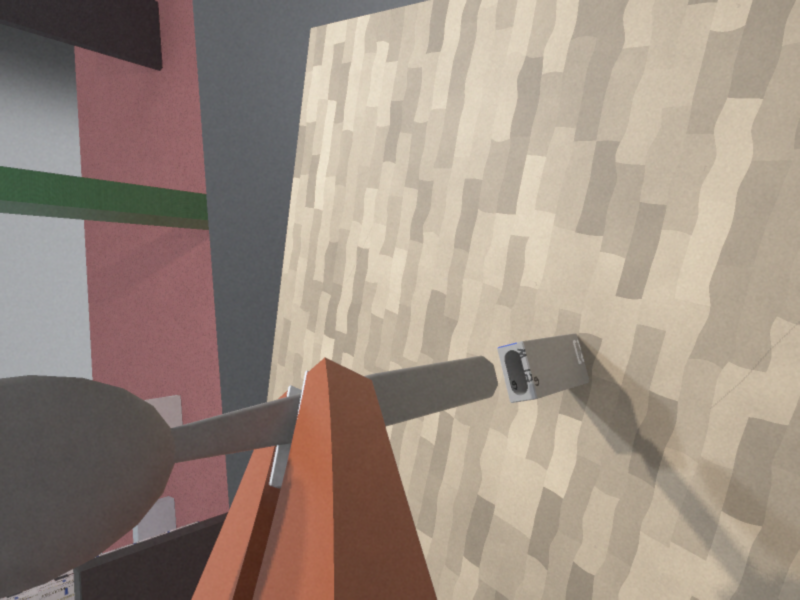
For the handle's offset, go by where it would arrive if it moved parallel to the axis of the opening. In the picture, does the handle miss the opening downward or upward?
It misses upward in the picture.

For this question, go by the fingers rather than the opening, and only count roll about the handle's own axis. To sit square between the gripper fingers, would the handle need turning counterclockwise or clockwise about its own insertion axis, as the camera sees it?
Counterclockwise

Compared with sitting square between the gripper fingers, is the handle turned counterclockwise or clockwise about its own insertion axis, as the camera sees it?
Clockwise

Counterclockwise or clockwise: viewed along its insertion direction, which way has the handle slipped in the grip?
It has slipped clockwise in the grip.
